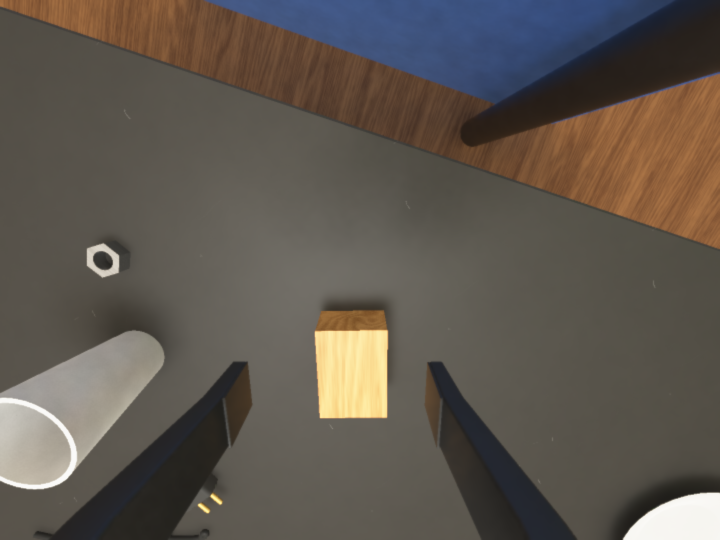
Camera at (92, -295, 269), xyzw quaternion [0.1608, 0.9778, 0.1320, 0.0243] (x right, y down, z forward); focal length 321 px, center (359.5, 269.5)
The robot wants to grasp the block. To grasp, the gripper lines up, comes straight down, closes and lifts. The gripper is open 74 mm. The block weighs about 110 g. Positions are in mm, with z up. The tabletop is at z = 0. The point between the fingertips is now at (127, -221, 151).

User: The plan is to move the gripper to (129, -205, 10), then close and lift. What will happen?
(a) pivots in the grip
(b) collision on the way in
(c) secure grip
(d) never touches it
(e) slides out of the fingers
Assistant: d

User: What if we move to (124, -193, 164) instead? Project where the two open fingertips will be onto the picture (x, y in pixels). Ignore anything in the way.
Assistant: (274, 457) and (458, 457)

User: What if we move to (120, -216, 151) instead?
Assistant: (271, 387) and (446, 387)

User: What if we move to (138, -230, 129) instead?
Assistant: (237, 345) and (390, 346)

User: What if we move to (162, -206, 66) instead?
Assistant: (254, 340) and (360, 340)

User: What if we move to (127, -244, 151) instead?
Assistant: (226, 335) and (410, 336)

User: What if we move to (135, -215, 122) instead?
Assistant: (259, 363) and (403, 363)

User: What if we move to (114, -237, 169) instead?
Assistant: (247, 366) and (458, 366)

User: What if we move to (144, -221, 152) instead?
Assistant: (214, 395) and (389, 395)
